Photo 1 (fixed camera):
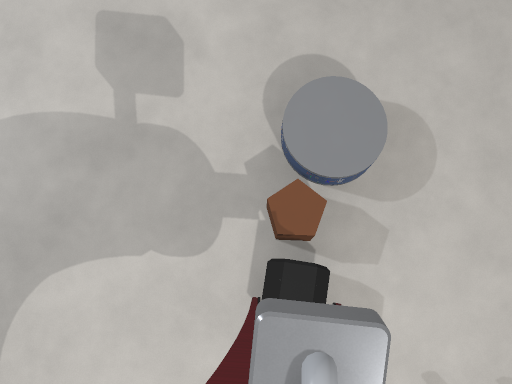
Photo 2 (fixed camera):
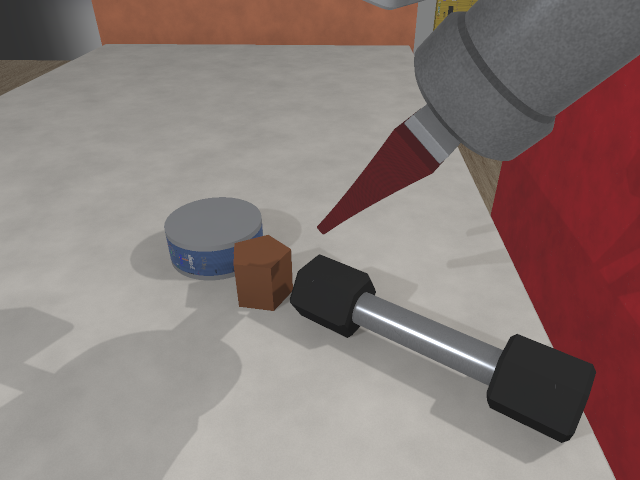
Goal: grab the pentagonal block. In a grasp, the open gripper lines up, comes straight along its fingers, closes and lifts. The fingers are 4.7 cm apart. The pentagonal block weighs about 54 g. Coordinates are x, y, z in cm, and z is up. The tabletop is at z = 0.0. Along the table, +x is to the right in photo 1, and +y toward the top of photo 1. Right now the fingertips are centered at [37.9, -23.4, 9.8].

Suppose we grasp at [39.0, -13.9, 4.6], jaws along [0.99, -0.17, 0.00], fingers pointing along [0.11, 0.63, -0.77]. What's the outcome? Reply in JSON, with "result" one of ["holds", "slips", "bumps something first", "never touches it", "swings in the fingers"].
{"result": "never touches it"}
